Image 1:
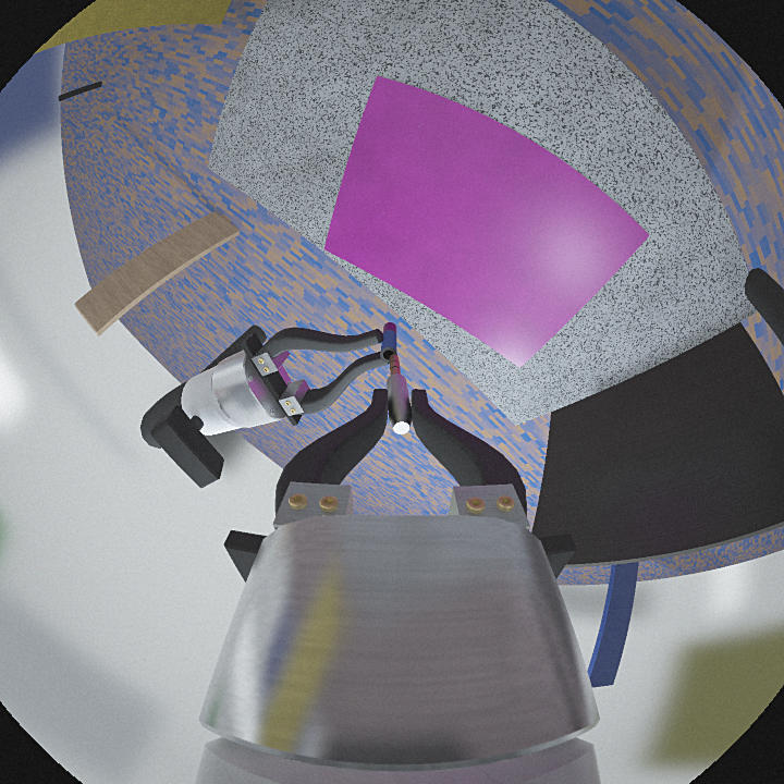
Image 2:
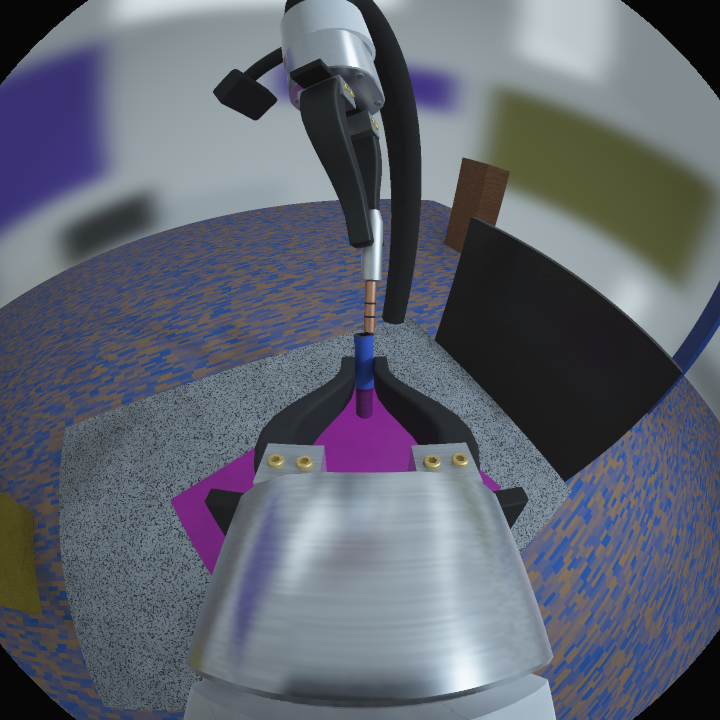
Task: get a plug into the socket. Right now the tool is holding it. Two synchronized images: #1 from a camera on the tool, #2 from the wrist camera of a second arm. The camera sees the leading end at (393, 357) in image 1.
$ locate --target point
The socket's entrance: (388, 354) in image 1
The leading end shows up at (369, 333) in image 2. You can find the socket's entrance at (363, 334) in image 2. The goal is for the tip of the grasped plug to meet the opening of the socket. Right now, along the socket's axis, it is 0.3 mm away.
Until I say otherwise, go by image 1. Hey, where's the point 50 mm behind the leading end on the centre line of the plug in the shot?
(398, 403)
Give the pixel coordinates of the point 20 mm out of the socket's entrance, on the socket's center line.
(387, 369)
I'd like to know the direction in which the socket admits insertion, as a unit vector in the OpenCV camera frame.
[0.03, -0.55, 0.83]
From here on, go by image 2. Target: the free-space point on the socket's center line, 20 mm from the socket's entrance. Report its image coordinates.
(363, 298)
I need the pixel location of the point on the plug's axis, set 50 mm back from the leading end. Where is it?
(372, 244)
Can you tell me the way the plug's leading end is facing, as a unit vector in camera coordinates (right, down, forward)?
[-0.03, 0.96, 0.27]
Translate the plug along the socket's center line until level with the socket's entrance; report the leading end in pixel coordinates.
(369, 333)
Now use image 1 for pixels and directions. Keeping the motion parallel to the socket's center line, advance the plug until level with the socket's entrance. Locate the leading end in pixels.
(393, 357)
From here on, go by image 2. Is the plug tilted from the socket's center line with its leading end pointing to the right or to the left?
Left
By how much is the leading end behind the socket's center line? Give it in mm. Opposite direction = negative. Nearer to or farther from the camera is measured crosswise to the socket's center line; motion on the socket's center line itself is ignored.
+2.6
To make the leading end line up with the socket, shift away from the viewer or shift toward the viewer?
Toward
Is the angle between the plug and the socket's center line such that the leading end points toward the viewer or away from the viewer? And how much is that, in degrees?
Toward, 3 degrees
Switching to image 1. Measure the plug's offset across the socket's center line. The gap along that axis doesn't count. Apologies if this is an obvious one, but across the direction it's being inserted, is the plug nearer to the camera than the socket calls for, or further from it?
further
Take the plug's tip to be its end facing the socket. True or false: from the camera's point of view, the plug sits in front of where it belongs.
False
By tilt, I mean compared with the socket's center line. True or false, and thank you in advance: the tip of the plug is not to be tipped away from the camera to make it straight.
False
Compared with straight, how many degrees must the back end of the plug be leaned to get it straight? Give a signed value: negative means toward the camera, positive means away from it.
-2°
